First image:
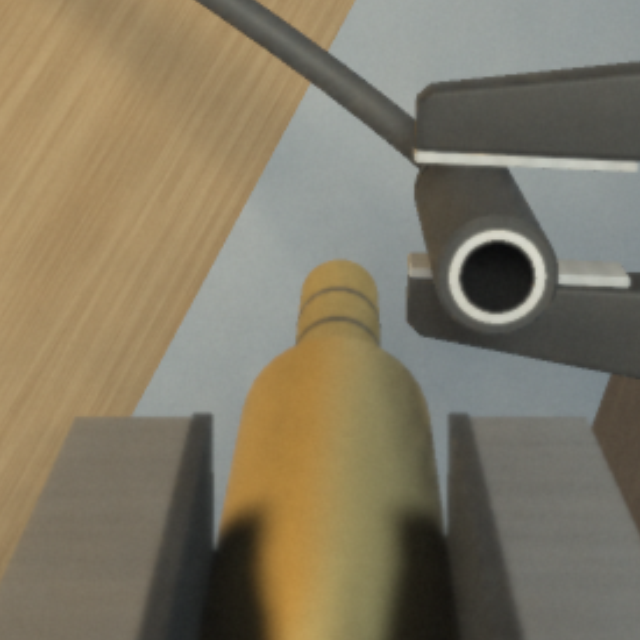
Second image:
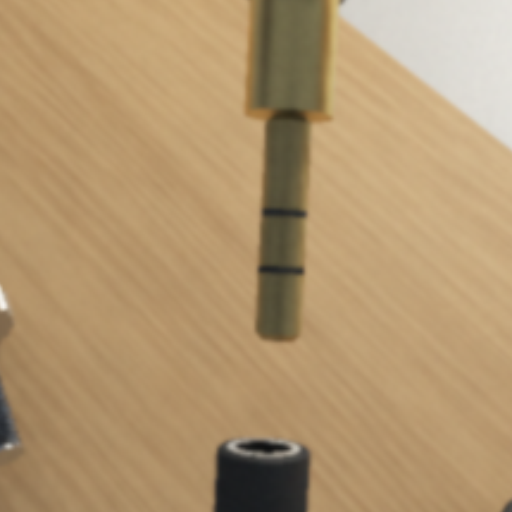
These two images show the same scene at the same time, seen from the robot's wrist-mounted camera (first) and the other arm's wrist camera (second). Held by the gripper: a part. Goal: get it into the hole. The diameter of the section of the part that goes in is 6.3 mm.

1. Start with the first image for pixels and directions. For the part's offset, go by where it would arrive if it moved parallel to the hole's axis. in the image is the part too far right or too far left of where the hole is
too far left
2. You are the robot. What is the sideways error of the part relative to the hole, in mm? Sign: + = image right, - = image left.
-14 mm
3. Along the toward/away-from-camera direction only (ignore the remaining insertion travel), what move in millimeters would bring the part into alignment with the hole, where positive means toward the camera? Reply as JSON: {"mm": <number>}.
{"mm": -5}
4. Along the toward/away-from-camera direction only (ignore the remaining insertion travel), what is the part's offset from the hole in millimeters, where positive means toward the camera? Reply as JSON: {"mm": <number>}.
{"mm": 5}
